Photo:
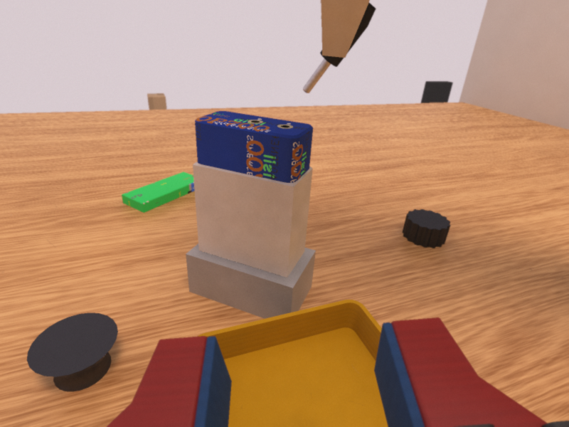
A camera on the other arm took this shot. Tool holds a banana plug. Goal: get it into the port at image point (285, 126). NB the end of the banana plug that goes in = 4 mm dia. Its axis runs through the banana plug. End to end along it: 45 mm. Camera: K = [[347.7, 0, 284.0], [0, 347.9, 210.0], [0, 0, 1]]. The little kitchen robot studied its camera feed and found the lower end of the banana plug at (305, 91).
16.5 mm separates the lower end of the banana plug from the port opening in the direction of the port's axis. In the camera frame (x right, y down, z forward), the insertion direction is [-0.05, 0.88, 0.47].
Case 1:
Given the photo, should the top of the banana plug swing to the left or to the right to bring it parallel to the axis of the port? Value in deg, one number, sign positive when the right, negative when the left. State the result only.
-31.9
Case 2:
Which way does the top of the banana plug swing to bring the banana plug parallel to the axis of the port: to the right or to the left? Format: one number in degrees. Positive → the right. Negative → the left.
-31.9
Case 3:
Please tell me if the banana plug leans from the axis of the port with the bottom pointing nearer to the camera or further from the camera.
Further
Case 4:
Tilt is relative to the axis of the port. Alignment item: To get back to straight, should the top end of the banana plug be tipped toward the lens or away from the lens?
The top end should be tipped 10.6° away from the lens.
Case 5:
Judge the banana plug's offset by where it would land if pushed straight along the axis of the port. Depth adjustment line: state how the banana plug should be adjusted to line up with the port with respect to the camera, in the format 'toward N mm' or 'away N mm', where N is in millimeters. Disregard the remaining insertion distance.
toward 5.0 mm
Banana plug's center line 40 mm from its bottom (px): (361, 15)
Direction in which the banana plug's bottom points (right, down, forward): [-0.57, 0.63, 0.53]
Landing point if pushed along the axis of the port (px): (302, 125)
